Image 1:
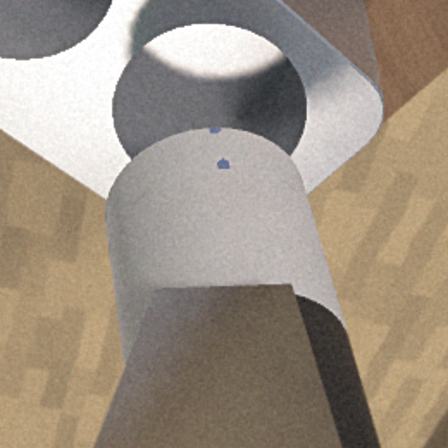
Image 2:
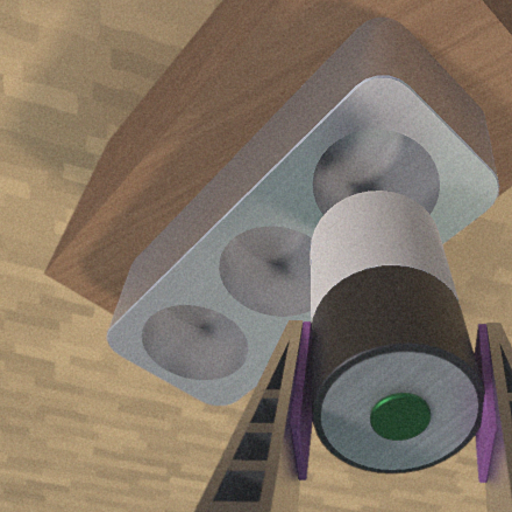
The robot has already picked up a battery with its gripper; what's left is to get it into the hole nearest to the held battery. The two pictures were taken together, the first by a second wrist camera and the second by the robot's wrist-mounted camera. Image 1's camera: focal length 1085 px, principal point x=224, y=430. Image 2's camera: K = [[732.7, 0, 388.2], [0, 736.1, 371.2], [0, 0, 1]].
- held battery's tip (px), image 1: x=205, y=208
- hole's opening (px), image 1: x=209, y=114
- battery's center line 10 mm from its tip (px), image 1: x=214, y=251
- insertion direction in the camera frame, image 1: [-0.02, -0.76, 0.64]
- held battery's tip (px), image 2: x=375, y=250
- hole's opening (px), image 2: x=376, y=188
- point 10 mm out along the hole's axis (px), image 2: x=376, y=209
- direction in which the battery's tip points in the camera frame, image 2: [-0.09, -0.63, 0.77]
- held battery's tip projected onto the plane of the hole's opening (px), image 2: x=375, y=191
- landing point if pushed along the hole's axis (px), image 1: x=204, y=114

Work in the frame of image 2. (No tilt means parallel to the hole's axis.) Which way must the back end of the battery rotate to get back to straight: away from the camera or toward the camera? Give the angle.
Away from the camera, 8°

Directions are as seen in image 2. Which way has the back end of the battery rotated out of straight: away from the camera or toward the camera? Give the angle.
Toward the camera, 8°

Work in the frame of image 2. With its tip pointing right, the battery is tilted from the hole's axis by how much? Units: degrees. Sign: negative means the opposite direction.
-4

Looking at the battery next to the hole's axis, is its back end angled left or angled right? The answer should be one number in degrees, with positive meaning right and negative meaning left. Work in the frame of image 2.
4

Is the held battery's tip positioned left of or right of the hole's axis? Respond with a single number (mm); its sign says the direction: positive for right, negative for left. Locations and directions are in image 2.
-0.1

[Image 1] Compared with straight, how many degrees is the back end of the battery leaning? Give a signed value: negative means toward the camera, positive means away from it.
+4°

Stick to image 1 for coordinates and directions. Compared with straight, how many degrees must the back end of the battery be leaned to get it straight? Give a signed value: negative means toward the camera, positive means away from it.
-4°

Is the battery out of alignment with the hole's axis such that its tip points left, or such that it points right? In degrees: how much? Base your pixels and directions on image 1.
8° left
